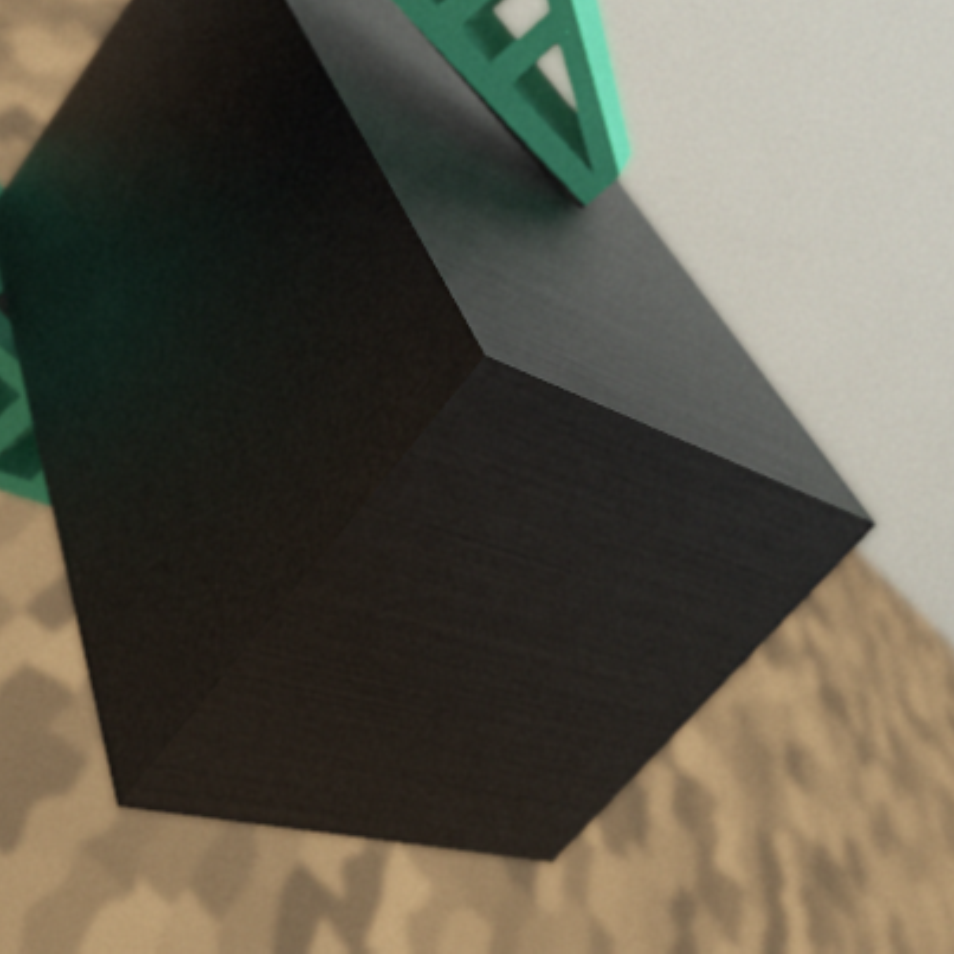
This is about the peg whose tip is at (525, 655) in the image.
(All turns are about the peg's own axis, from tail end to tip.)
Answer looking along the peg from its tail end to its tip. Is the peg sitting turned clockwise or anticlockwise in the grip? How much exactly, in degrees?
clockwise, 7°
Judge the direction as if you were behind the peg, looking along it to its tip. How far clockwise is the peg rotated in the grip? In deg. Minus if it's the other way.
7
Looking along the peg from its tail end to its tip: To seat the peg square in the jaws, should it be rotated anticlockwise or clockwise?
anticlockwise
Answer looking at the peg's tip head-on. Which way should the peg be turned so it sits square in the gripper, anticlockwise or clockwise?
clockwise
